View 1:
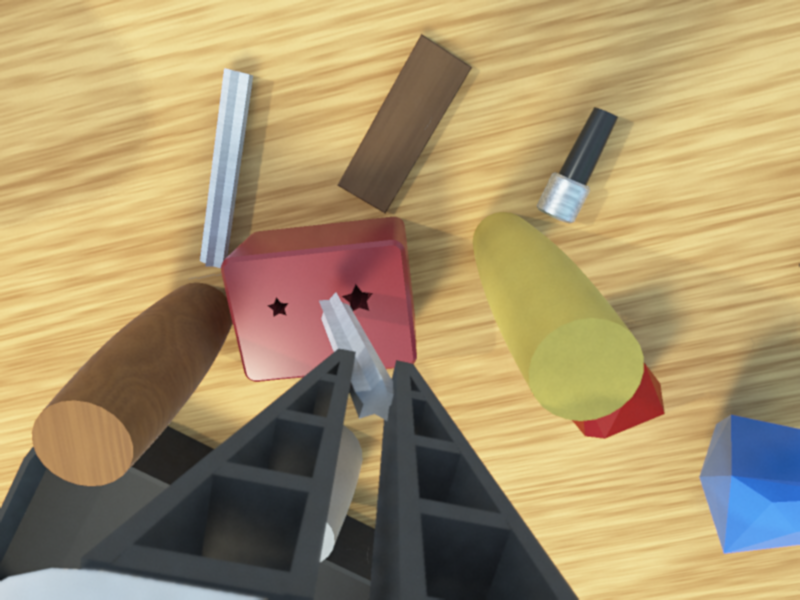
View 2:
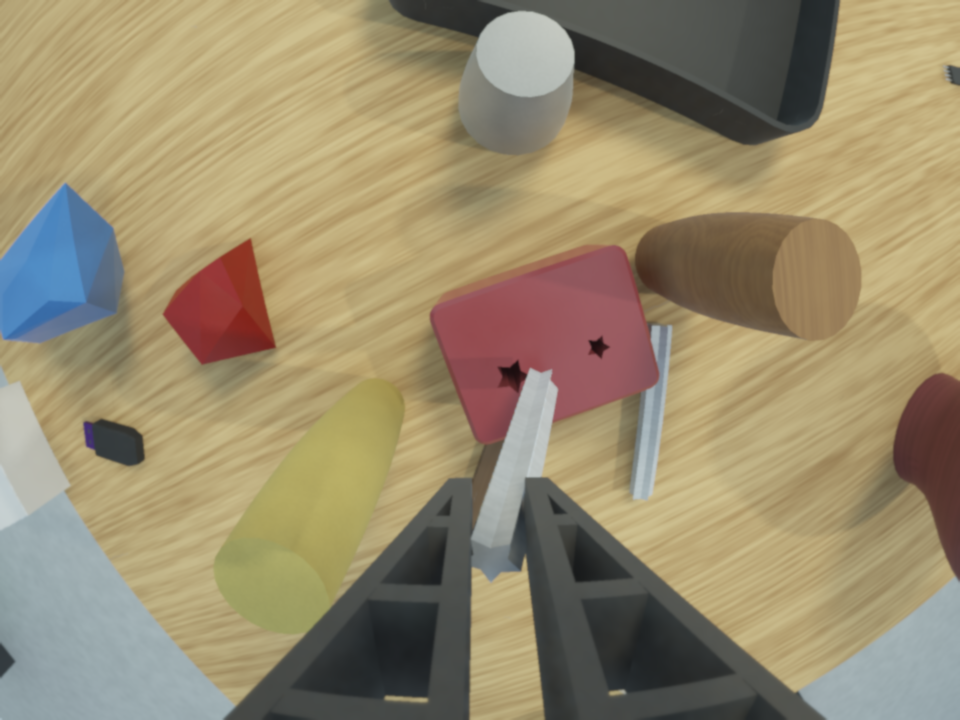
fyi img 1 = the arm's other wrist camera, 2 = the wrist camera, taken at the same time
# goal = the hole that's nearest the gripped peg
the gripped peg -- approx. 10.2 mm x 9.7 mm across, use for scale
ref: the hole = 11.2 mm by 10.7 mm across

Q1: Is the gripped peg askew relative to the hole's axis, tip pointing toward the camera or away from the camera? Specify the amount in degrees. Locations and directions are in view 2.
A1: Toward, 3°
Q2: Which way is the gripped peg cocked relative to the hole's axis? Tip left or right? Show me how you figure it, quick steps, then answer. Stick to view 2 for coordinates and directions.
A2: Tip at (540, 382)
50 mm back along its center line: (514, 478)
If it were straight, that would be at (570, 451)
The difference has a component of 61.9 px left
At about 5.0 px/mm, that's 61.9 / 5.0 = 12.4 mm
Its tail end leans asin(12.4 / 50) = 14° that way, so its tip points right
So: Right
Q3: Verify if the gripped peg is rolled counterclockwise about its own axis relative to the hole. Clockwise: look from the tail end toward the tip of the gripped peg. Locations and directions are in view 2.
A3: No
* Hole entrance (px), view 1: (357, 299)
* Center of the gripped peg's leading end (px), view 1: (333, 307)
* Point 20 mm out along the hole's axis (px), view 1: (353, 321)
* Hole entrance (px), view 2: (512, 376)
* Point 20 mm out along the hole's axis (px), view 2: (517, 396)
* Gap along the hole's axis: 10.0 mm
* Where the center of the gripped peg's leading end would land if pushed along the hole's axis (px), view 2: (536, 373)
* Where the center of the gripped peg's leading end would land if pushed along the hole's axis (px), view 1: (336, 297)
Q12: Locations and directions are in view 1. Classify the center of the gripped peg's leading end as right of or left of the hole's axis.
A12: Left
